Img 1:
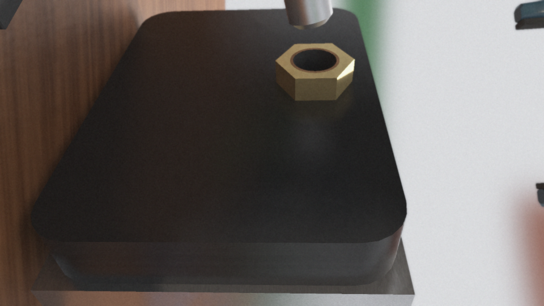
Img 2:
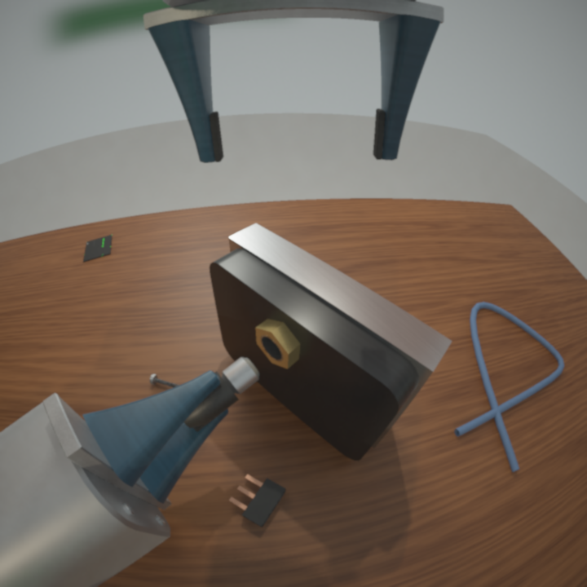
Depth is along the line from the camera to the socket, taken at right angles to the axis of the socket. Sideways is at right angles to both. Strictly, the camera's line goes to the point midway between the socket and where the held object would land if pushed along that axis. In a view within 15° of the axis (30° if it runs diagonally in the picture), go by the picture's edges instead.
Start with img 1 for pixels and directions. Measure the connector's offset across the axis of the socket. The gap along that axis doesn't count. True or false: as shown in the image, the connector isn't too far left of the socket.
False
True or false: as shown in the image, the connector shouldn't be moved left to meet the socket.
True
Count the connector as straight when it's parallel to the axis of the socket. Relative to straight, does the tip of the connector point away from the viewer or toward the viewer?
toward
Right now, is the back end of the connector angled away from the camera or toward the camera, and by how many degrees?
Away from the camera, 6 degrees
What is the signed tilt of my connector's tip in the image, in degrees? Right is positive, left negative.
12°
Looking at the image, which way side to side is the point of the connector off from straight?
Right
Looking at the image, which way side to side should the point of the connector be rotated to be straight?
Left
